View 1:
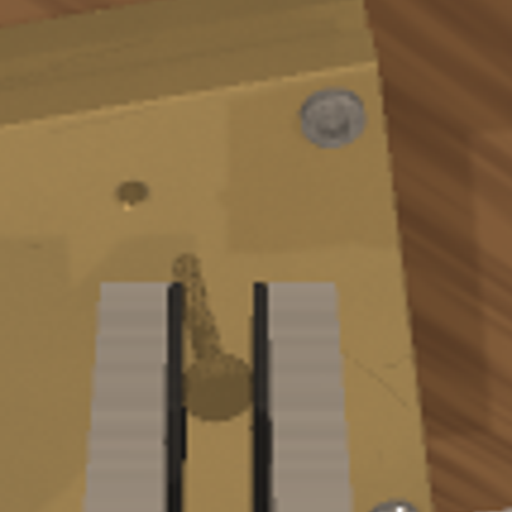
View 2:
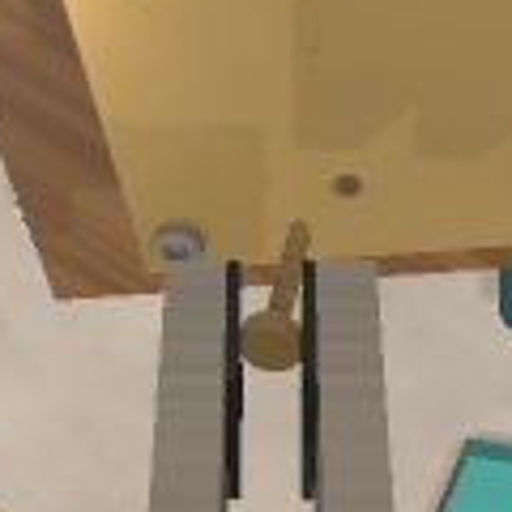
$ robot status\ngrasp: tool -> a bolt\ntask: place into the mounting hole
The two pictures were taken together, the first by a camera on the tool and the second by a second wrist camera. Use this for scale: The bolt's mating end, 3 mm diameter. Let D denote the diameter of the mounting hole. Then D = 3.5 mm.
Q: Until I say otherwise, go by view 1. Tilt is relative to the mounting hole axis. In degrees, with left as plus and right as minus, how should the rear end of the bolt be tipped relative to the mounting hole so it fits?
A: +8°
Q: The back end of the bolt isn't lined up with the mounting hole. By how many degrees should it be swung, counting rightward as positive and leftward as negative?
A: -8°
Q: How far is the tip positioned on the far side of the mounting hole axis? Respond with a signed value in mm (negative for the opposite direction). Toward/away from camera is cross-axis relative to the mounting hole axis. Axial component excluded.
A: 1.8
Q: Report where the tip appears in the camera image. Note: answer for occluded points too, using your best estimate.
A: (184, 262)
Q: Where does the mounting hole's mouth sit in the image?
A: (132, 195)
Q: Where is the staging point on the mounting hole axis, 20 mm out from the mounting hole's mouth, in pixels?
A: (137, 324)
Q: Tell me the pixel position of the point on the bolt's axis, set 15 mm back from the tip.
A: (210, 361)
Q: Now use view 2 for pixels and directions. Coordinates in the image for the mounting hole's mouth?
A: (347, 188)
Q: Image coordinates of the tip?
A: (301, 227)
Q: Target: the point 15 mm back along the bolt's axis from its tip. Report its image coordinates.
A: (277, 317)
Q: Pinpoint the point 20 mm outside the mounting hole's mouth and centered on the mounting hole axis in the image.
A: (343, 303)
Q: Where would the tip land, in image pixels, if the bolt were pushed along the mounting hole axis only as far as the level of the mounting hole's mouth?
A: (305, 176)
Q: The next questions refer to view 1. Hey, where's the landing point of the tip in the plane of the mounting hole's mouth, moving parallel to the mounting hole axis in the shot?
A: (180, 205)
